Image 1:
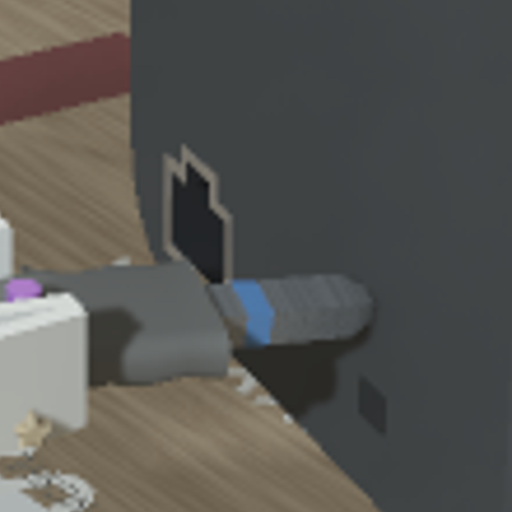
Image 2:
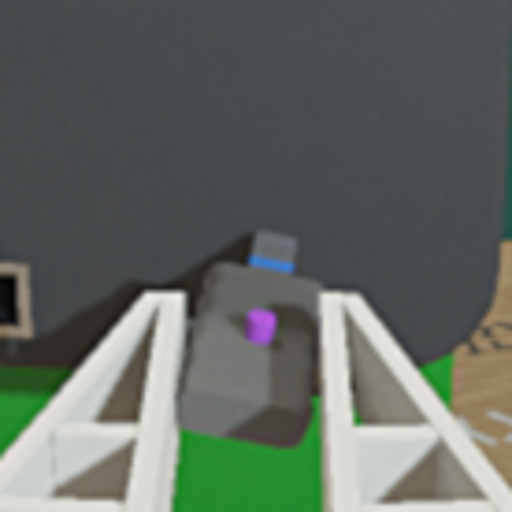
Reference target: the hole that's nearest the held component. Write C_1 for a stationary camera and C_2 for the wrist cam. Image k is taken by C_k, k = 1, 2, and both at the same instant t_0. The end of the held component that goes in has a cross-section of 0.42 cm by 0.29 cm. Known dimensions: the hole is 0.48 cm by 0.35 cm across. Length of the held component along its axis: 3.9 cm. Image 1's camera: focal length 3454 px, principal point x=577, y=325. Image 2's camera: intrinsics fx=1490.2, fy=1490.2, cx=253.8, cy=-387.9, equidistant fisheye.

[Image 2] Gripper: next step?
Tilt the held component's back end 4° right and 3° away from the camera, pivoting on its tip. Roll it 11° counterclockwise, as seen from its back end. Shift the held component 1 mm right and 8 mm away from the camera. Then slide it straight in.

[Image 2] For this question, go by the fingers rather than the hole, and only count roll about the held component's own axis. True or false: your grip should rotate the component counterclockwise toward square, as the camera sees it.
True

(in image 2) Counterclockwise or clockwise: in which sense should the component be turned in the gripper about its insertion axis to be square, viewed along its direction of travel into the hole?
Counterclockwise
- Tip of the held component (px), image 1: x=367, y=303
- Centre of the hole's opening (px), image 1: x=372, y=406
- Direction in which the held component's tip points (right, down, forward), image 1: [0.91, -0.09, 0.41]
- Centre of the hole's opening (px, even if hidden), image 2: x=284, y=307
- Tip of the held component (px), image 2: x=275, y=240
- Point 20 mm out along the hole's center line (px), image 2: x=284, y=403
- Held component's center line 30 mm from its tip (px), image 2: x=249, y=371
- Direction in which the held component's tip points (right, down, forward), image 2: [0.09, 0.02, 1.00]
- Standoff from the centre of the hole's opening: 0 mm
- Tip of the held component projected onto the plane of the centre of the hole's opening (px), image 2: x=275, y=239
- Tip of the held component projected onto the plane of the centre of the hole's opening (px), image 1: x=370, y=302

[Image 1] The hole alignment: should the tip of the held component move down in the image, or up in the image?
Down

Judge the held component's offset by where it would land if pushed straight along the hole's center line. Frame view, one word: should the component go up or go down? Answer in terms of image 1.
down
